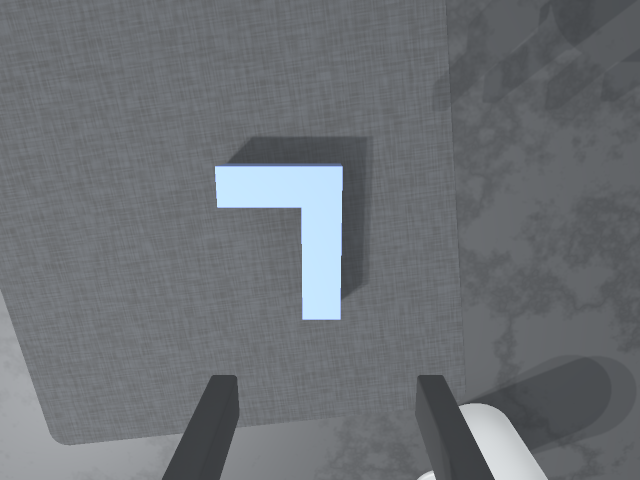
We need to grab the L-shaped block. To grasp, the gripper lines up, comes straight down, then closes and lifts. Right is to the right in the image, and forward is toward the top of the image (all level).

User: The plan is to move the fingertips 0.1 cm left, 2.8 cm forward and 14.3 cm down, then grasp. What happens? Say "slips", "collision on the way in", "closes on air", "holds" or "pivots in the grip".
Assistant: closes on air
